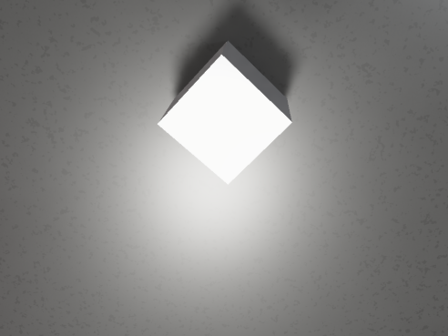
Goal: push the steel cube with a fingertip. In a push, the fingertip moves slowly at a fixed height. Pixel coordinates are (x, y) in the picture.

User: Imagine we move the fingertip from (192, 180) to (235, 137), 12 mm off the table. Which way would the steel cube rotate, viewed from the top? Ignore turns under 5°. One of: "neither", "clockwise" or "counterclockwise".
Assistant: counterclockwise
